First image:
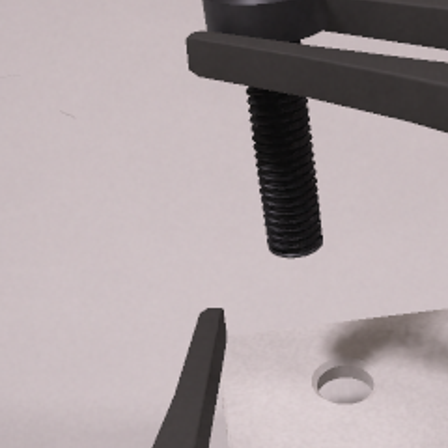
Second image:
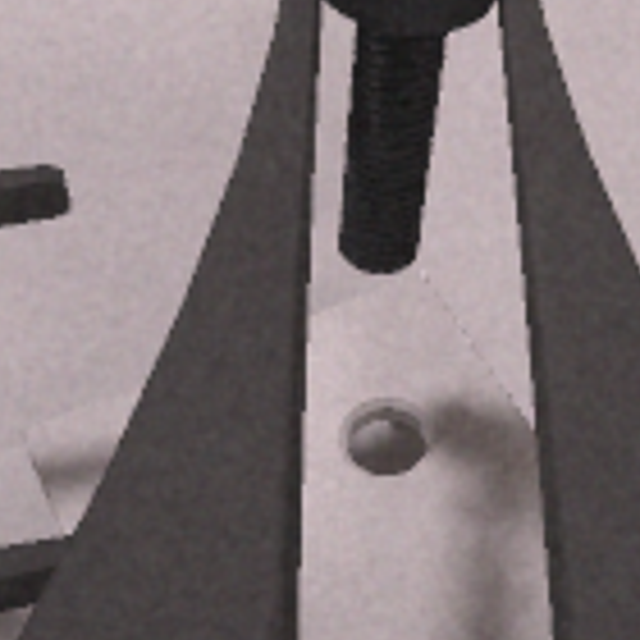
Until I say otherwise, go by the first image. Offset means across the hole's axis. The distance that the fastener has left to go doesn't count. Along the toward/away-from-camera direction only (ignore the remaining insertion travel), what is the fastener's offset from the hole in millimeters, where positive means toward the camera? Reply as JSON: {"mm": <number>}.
{"mm": -2}

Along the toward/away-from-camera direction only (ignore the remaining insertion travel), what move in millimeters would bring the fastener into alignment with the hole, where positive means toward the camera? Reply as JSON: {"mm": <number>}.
{"mm": 2}

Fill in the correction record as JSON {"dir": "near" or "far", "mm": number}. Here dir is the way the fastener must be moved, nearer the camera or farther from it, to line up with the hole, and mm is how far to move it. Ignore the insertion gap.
{"dir": "near", "mm": 2}

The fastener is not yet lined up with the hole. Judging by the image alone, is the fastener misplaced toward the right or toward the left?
Toward the left

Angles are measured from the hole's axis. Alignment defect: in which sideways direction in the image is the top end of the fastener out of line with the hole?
Left

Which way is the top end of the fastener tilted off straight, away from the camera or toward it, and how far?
Away from the camera, 8 degrees

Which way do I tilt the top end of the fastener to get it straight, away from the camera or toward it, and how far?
Toward the camera, 8 degrees
